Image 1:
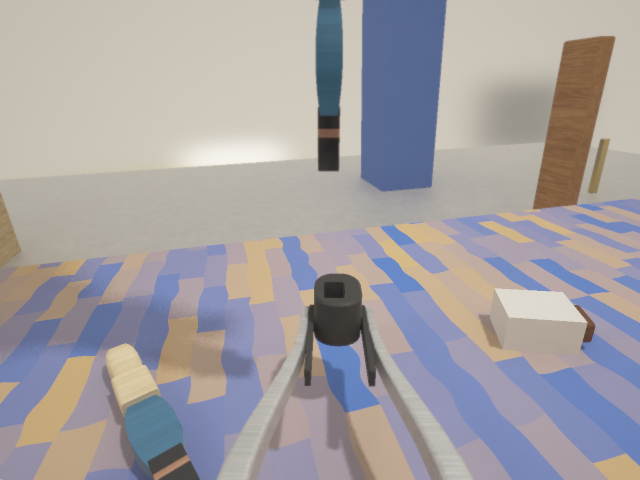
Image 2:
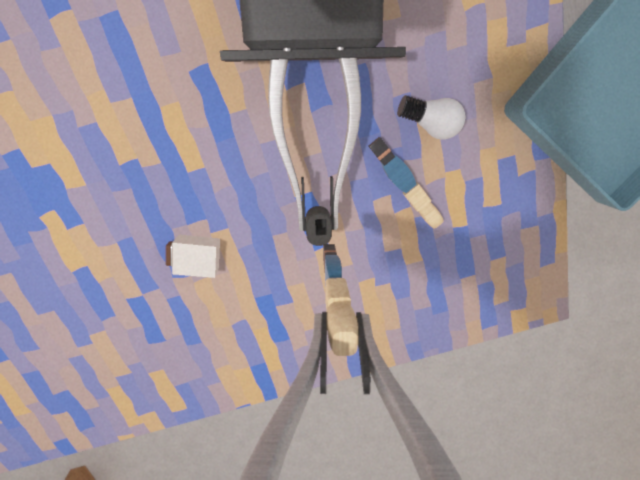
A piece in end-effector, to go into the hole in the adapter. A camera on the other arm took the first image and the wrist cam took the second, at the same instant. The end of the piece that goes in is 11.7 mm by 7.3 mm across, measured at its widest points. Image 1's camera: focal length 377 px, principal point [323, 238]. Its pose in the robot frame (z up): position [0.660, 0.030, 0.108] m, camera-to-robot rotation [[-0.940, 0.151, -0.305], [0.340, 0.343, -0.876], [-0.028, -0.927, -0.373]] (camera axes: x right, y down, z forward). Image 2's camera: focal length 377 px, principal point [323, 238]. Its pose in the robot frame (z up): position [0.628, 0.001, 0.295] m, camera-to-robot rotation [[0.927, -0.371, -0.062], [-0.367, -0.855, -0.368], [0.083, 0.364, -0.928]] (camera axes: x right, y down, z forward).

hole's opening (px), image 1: [334, 289]
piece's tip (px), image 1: [328, 167]
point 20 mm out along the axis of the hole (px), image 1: [335, 244]
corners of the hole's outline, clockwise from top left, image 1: [324, 282], [344, 282], [345, 298], [323, 298]
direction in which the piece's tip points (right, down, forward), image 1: [0.00, 0.92, 0.40]
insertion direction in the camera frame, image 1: [-0.01, 0.93, 0.38]
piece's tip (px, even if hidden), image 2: [328, 252]
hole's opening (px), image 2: [320, 227]
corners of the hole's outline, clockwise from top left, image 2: [315, 219], [326, 218], [326, 235], [315, 235]
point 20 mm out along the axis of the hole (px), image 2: [322, 236]
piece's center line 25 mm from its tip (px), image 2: [331, 269]
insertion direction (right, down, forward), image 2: [-0.05, -0.36, 0.93]
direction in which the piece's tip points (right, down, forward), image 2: [-0.05, -0.34, 0.94]
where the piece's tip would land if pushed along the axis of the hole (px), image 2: [324, 225]
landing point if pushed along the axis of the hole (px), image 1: [327, 290]

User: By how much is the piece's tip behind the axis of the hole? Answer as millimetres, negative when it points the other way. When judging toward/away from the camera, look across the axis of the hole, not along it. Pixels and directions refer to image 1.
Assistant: -1

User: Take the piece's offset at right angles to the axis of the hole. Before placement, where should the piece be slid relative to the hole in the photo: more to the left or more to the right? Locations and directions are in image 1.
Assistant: It should be slid more to the right.

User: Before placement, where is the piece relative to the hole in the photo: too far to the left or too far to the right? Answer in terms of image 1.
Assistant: It's too far to the left.

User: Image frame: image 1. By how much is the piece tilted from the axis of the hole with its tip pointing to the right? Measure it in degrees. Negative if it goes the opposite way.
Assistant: 0
